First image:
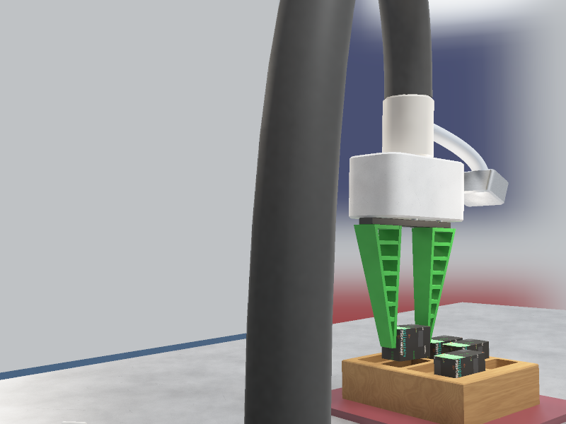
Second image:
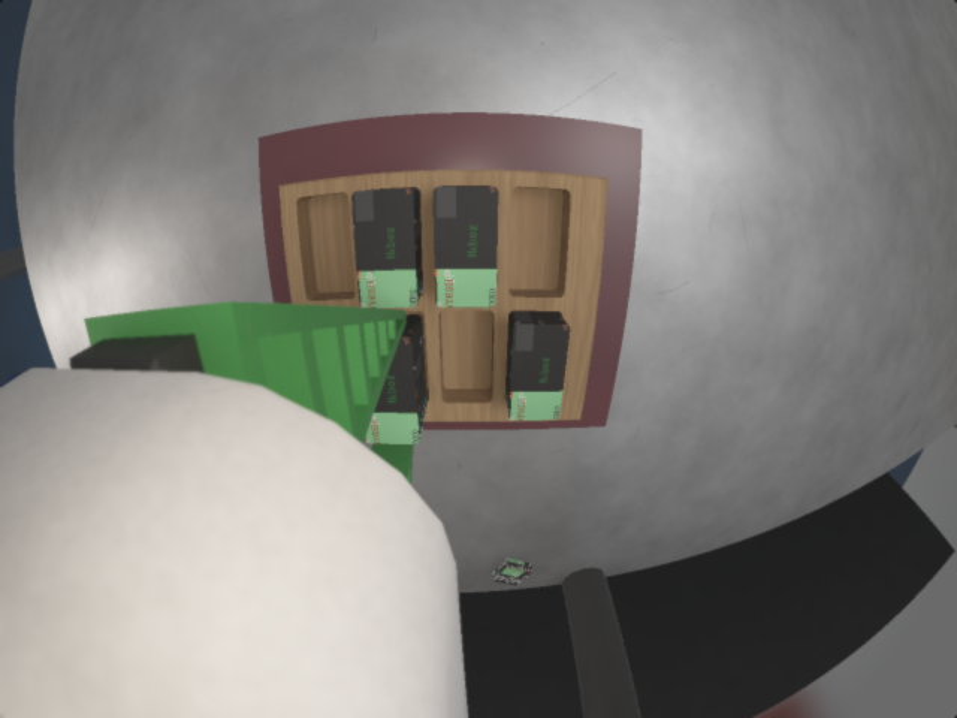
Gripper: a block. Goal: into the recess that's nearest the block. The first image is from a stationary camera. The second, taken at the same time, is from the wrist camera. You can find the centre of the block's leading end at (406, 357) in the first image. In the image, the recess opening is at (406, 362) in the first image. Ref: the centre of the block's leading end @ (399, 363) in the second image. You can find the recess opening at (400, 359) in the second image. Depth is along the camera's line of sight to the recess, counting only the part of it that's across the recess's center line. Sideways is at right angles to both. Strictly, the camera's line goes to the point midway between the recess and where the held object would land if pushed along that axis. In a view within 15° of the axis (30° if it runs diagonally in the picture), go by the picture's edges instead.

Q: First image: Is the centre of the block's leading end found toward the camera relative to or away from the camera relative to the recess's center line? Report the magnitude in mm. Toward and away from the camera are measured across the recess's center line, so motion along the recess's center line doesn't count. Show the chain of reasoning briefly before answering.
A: The first image: leading end at (406, 357), recess at (406, 362)
The second image: leading end at (399, 363), recess at (400, 359)
Let g be the gap along the axis, d the offset away from the first image's camera, and s the offset to the right in the first image
s ≈ 0.0 mm
In the first image it looks 4.0 mm out along the axis: 0.98 g + 0.19 d = 4.0
In the second image it looks 0.0 mm across the axis (right is positive): -0.9 d + 0.44 s = 0.0
Solving: g = 4.1 mm, d = 0.0 mm
Answer: 0.0 mm
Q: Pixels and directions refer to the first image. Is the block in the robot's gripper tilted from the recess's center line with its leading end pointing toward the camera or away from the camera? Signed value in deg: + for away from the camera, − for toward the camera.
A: -2
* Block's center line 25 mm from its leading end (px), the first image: (406, 329)
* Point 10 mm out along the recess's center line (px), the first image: (405, 350)
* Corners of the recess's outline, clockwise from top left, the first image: (379, 363), (411, 357), (431, 360), (400, 367)
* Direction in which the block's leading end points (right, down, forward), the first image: [-0.02, 1.00, -0.05]
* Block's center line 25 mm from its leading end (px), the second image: (387, 392)
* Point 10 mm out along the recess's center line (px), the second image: (396, 370)
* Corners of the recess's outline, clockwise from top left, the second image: (370, 311), (424, 310), (429, 402), (381, 402)
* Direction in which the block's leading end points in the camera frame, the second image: [-0.02, -0.39, 0.92]
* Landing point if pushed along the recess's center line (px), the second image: (400, 359)
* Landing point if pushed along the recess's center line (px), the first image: (406, 362)
